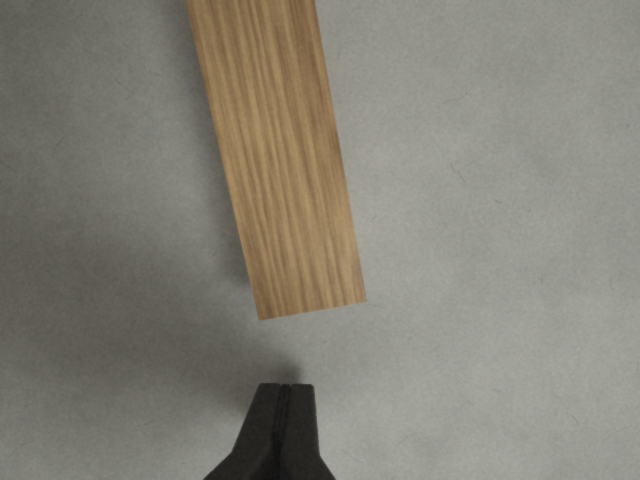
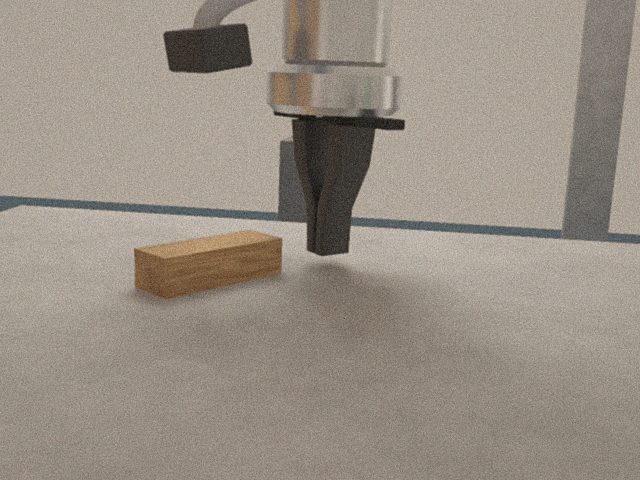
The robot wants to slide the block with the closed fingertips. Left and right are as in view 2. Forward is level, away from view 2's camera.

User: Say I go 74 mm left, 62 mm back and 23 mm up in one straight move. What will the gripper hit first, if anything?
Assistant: The block
